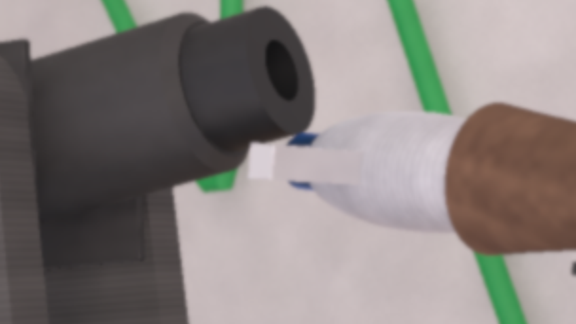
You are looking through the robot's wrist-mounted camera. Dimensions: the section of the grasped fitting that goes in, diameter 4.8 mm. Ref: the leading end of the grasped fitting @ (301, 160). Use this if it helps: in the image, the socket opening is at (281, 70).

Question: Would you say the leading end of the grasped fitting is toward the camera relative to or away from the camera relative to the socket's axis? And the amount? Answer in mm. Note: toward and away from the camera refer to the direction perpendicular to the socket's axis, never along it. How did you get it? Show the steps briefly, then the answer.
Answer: Tip at (301, 160), socket at (281, 70)
Gap along the axis ≈ 1.1 mm
Pushed straight in, it lands at (289, 164)
Its miss has a component of 18.9 px toward the camera
Scale that way ≈ 5.39 px/mm
Offset = 18.9 / 5.39 = 3.5 mm
Answer: toward, 3.5 mm

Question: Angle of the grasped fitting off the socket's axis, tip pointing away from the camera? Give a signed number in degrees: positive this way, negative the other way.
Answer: 22

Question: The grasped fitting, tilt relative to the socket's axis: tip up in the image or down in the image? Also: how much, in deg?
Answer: up, 13°

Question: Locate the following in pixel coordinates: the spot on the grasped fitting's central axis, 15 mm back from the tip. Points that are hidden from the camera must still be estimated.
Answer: (433, 173)

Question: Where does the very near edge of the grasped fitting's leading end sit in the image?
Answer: (280, 164)

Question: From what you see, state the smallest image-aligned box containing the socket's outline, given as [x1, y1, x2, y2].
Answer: [264, 39, 298, 101]

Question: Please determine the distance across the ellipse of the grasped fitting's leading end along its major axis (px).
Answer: 57 px

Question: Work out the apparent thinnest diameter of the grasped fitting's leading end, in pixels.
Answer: 42 px

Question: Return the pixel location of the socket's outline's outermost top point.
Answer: (272, 39)

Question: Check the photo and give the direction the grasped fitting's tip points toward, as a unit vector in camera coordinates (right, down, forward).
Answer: [-0.79, -0.06, 0.61]

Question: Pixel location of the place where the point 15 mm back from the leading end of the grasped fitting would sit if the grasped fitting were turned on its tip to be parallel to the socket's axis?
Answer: (462, 116)
